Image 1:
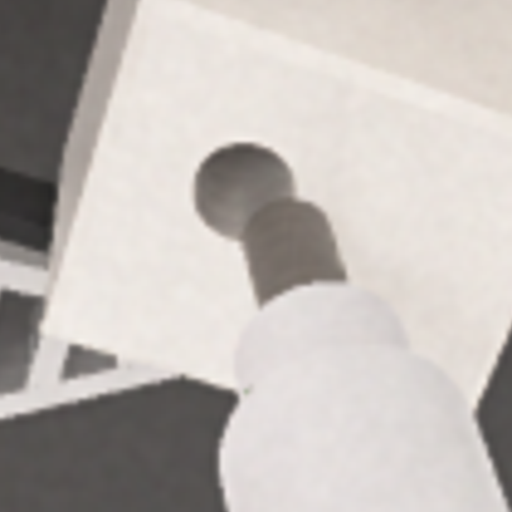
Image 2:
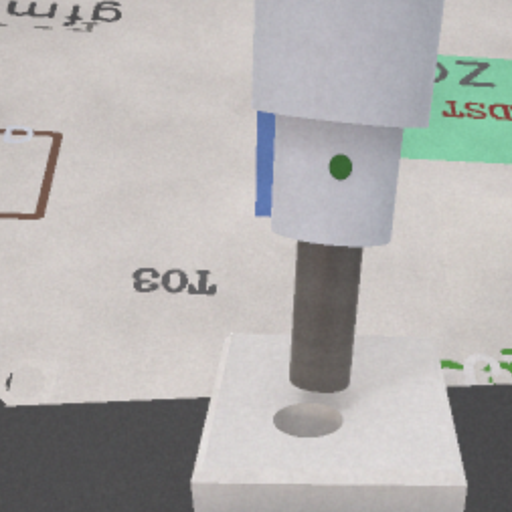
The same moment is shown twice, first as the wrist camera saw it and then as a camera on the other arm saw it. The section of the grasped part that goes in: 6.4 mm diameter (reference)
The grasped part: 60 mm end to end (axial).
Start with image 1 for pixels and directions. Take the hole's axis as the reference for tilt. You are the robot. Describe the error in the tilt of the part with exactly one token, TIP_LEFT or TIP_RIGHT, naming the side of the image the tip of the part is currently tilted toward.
TIP_LEFT
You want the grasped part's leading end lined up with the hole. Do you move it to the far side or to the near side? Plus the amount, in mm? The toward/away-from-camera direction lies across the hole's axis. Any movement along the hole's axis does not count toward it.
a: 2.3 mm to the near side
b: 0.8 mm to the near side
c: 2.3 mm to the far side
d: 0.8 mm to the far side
a
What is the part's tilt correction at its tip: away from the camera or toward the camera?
The tip needs 7° away from the camera.
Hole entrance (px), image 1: (244, 192)
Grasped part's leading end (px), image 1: (286, 237)
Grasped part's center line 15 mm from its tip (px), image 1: (322, 363)
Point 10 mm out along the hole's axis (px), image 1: (248, 256)
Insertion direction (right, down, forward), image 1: [-0.10, -0.60, 0.79]
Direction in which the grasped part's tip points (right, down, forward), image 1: [-0.21, -0.69, 0.69]
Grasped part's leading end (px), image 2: (319, 383)
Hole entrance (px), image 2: (308, 419)
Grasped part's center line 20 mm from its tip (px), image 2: (336, 172)
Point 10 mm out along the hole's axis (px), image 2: (307, 326)
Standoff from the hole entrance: 2.5 mm
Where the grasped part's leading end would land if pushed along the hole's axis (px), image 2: (319, 404)
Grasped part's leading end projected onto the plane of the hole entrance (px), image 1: (285, 221)
